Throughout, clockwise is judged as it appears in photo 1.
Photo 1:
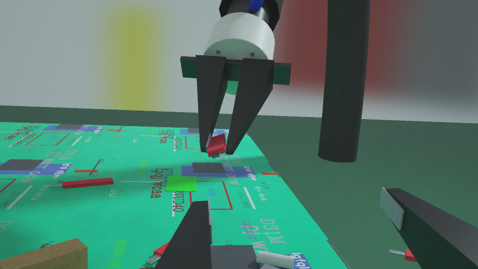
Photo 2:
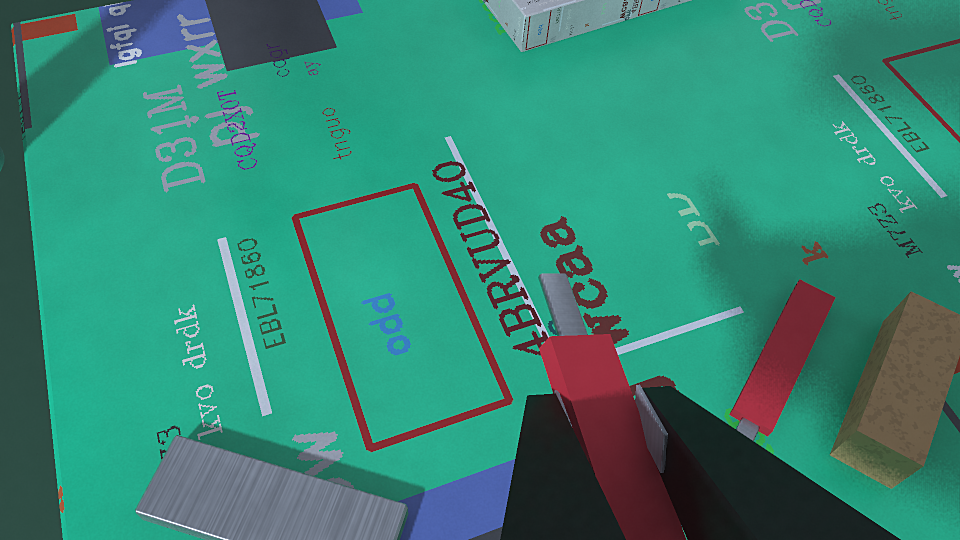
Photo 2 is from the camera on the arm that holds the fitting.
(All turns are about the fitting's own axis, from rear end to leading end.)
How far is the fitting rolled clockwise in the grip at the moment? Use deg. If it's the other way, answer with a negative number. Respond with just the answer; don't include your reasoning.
-20
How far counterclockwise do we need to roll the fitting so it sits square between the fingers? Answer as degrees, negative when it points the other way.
-20
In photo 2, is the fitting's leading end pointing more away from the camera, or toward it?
Away
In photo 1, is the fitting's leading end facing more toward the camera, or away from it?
Toward
